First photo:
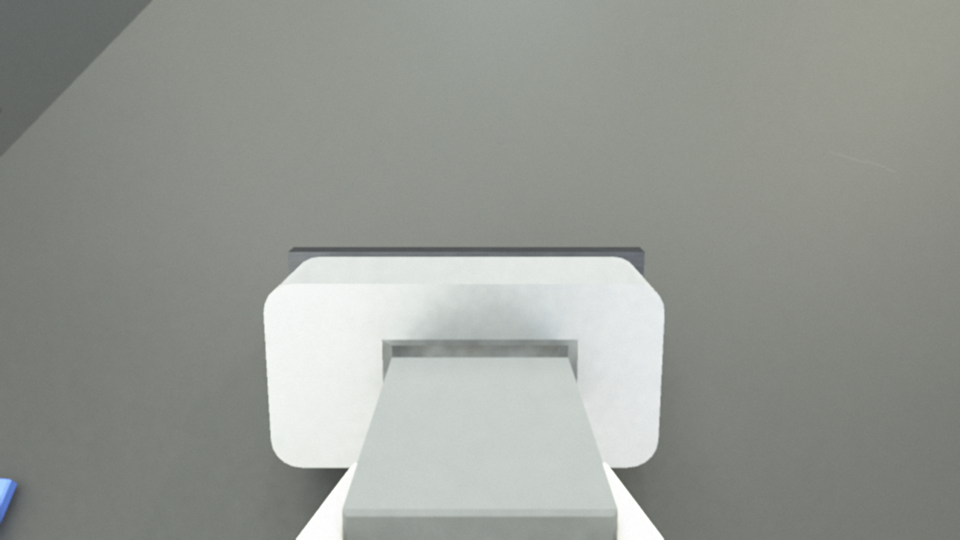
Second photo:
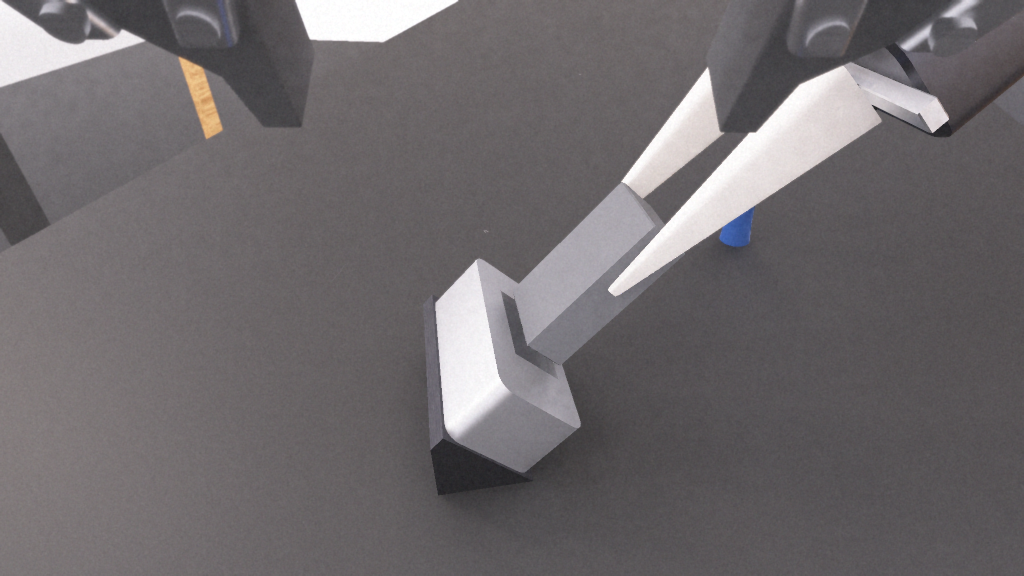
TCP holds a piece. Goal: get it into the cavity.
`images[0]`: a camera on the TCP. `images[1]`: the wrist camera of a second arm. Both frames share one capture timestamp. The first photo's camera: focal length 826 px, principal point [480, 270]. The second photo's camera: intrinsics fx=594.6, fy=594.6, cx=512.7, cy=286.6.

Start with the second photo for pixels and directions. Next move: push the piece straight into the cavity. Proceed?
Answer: Yes. It's lined up and straight, so push it straight in.

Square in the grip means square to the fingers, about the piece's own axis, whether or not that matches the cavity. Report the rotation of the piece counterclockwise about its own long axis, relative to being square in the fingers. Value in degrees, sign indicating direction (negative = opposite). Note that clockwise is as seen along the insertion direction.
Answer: 0

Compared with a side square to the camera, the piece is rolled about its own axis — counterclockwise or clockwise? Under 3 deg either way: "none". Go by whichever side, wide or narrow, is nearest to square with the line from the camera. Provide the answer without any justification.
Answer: counterclockwise
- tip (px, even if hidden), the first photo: [479, 397]
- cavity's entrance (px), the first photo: [479, 391]
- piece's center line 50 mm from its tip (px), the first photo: [479, 506]
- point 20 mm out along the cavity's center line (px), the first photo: [479, 425]
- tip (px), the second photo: [534, 327]
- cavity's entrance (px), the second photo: [528, 332]
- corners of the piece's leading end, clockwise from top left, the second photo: [513, 292], [540, 311], [557, 364], [527, 345]
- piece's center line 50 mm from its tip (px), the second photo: [617, 248]
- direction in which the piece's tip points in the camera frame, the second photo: [-0.67, 0.66, 0.34]
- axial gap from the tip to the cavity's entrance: 4.0 mm
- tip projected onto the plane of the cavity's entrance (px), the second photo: [528, 332]
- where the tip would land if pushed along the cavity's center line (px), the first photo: [479, 391]

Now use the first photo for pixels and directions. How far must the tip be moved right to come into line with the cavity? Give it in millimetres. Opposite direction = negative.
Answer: 0.0

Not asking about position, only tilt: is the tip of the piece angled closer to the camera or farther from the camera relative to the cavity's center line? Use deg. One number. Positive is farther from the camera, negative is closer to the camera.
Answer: 0
